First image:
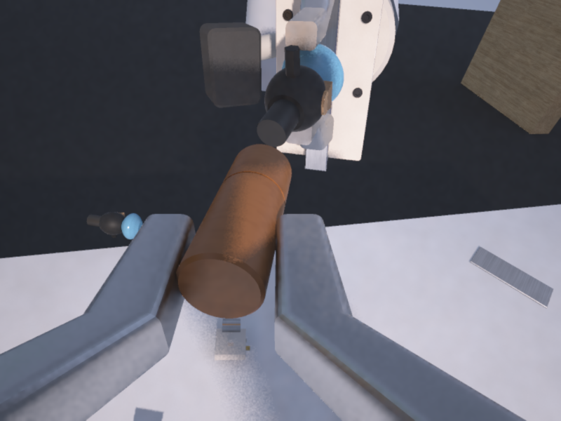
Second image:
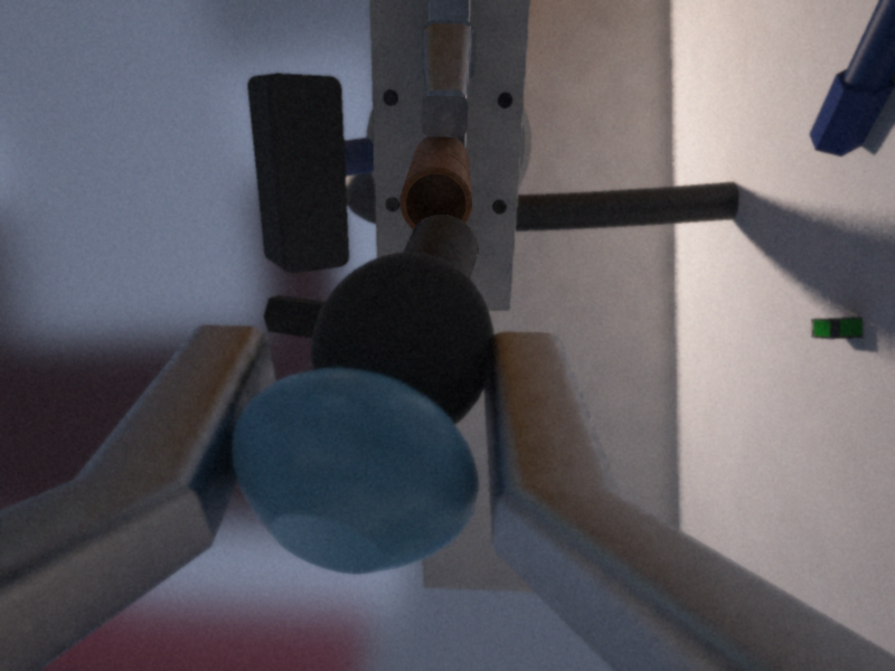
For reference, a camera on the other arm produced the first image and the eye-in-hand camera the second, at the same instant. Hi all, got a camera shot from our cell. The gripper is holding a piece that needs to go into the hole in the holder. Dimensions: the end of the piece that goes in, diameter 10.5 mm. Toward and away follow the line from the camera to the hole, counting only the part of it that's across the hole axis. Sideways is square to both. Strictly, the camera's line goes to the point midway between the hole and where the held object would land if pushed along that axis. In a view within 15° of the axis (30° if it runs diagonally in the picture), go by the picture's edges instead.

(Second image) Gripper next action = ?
Swing the piece's rear end 10 degrees right and 16 degrees towards the camera, pivoting on its tip. Shift the piece 0.0022 m left and 0.0025 m away from the camera. Then push it straight in.
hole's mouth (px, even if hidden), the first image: [262, 170]
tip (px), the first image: [271, 133]
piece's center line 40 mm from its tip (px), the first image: [311, 77]
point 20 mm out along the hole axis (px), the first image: [274, 138]
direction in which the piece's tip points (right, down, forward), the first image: [-0.37, 0.68, -0.63]
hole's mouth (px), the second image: [436, 204]
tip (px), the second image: [445, 243]
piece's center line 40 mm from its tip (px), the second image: [359, 462]
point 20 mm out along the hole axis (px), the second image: [432, 238]
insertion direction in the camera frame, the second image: [0.01, -0.48, 0.87]
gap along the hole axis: 0.0290 m
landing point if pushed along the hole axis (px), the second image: [448, 192]
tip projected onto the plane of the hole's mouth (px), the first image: [253, 178]
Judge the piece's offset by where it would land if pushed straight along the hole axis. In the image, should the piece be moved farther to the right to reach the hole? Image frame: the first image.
Yes
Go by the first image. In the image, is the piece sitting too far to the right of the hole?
No
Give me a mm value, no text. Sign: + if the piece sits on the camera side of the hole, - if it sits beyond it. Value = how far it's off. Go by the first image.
-3.0
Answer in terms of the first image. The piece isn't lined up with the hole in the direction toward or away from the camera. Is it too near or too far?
Too far
